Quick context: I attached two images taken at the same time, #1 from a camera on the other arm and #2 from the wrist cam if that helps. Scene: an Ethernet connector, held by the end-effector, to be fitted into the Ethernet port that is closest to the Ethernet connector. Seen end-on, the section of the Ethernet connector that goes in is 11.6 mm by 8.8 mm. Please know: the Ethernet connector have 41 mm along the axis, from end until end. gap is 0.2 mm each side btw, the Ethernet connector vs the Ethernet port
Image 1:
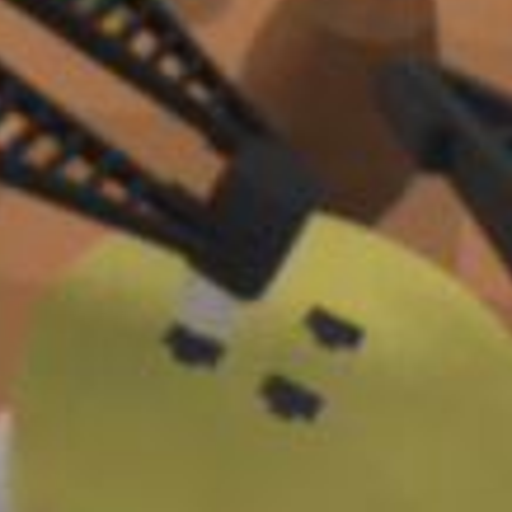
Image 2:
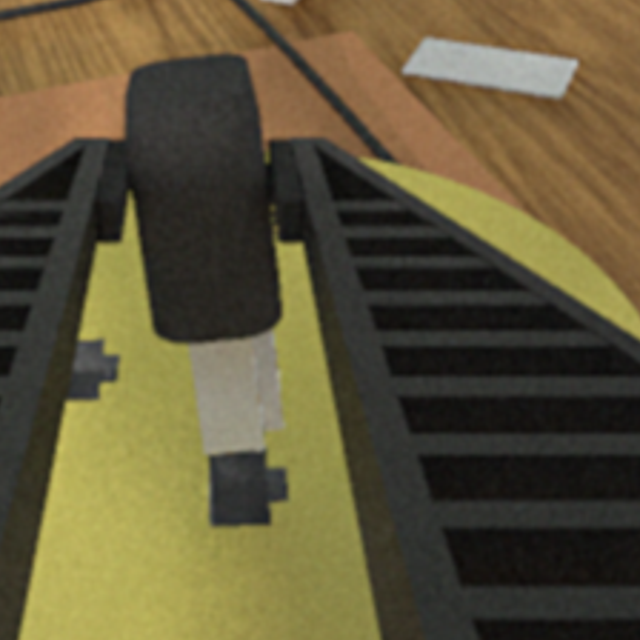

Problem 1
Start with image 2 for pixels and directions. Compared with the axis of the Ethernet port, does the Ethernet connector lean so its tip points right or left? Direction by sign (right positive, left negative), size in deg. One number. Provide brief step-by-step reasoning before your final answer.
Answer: Tip at (234, 423)
30 mm back along its center line: (200, 177)
If it were straight, that would be at (222, 201)
The difference has a component of 20.2 px left
At about 9.65 px/mm, that's 20.2 / 9.65 = 2.1 mm
Its back end leans asin(2.1 / 30) = 4° that way, so its tip points right
Final answer: 4
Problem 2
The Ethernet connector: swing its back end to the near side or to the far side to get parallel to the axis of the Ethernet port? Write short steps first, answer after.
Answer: Tip at (234, 423)
30 mm back along its center line: (200, 177)
If it were straight, that would be at (222, 201)
The difference has a component of 29.5 px to the far side
At about 5.29 px/mm, that's 29.5 / 5.29 = 5.6 mm
Its back end leans asin(5.6 / 30) = 11° that way, so its tip points to the near side
Final answer: near side
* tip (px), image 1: (201, 312)
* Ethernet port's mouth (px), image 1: (194, 344)
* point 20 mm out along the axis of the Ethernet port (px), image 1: (208, 276)
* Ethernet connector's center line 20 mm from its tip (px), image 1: (236, 247)
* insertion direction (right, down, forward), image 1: [-0.08, 0.80, 0.60]
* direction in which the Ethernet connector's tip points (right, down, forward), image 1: [-0.27, 0.75, 0.61]
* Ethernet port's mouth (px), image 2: (238, 485)
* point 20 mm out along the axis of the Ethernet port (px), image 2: (231, 352)
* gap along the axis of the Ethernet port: 9.6 mm
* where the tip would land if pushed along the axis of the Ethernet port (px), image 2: (238, 485)
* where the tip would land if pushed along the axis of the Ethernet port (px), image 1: (194, 344)
